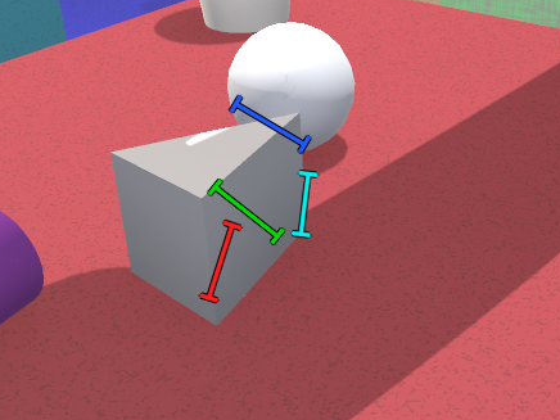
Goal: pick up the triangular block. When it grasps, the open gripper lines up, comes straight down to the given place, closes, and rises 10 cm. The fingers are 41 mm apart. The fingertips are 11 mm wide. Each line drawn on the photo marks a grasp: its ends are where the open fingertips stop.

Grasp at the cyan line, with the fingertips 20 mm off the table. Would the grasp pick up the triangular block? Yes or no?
Yes
